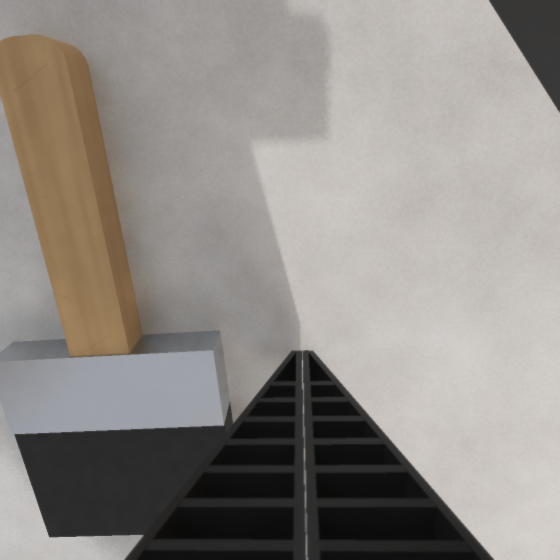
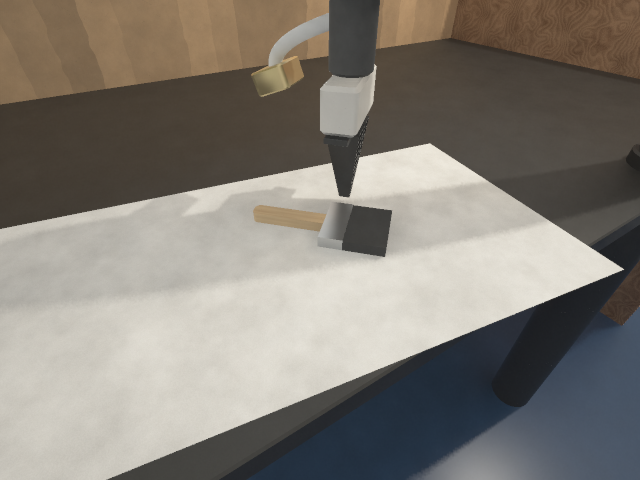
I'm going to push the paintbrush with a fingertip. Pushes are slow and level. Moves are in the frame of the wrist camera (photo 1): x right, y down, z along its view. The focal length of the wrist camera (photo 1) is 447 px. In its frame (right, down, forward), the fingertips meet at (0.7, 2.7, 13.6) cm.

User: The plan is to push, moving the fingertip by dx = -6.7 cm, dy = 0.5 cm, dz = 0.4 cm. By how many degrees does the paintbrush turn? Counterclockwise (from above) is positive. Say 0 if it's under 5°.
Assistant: 0
